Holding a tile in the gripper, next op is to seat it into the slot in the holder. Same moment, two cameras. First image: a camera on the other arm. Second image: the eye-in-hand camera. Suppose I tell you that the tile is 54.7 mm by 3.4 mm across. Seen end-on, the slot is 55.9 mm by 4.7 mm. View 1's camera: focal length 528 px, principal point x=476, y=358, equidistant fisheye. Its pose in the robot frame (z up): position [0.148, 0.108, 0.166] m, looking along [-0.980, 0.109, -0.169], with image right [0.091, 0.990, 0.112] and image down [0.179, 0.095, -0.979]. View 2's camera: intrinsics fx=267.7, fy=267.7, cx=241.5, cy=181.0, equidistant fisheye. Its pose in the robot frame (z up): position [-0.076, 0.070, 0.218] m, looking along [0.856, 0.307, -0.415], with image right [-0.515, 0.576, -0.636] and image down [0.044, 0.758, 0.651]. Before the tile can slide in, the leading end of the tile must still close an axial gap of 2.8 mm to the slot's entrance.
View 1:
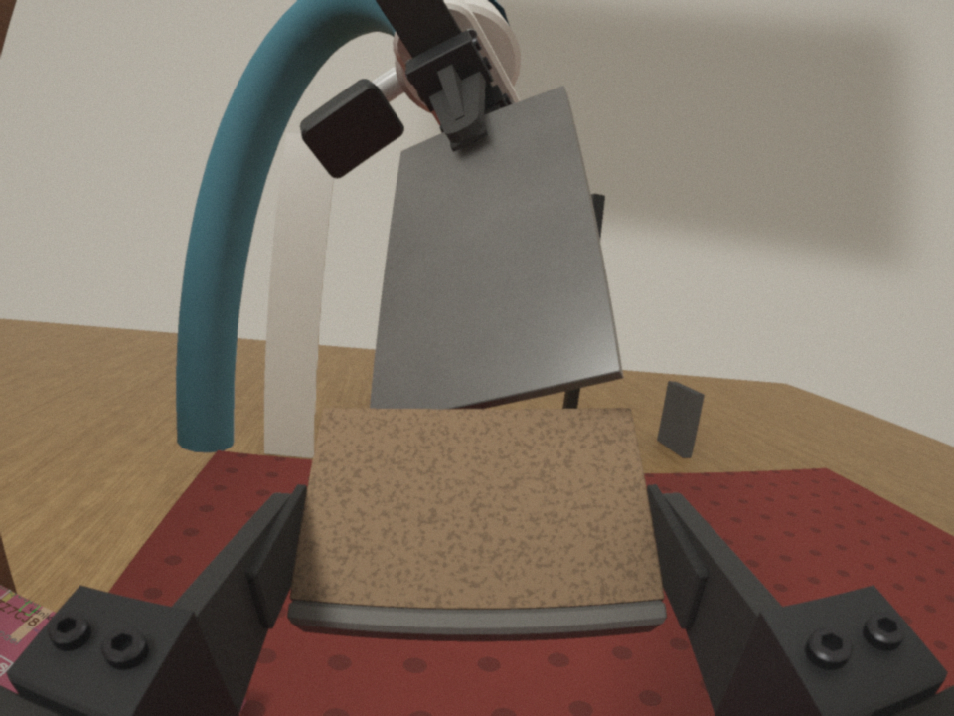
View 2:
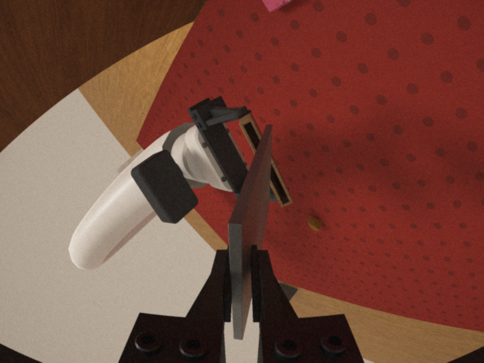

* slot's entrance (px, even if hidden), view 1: x=477, y=420
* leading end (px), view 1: x=484, y=405
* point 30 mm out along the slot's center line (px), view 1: x=477, y=311
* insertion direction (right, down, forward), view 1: [0.00, 0.75, -0.66]
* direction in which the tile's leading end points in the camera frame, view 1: [0.00, 0.87, -0.49]
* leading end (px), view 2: x=267, y=169
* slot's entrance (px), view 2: x=267, y=165
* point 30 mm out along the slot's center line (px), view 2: x=273, y=185
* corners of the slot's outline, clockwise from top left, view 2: x=243, y=125, x=250, y=121, x=289, y=201, x=282, y=204
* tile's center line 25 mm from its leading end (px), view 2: x=263, y=190
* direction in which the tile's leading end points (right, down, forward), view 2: [0.18, -0.45, 0.87]
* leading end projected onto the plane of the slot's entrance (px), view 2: x=267, y=168
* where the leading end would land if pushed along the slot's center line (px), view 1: x=484, y=417
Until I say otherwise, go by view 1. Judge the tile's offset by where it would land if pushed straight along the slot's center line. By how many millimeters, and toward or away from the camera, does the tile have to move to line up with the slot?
0.9 mm away from the camera.
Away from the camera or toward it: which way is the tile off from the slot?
toward
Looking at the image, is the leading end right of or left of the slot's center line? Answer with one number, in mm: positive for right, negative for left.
1.5
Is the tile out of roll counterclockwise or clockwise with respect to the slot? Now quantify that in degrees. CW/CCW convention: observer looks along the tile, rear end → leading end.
27 degrees clockwise
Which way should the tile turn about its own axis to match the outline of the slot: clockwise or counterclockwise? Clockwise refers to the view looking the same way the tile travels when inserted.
counterclockwise
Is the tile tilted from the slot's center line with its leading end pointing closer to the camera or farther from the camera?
farther
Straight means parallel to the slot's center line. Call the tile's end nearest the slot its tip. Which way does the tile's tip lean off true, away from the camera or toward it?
Away
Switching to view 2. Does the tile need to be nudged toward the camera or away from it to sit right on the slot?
Toward it
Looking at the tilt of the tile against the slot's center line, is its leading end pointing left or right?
right
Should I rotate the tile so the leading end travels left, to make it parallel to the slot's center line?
yes
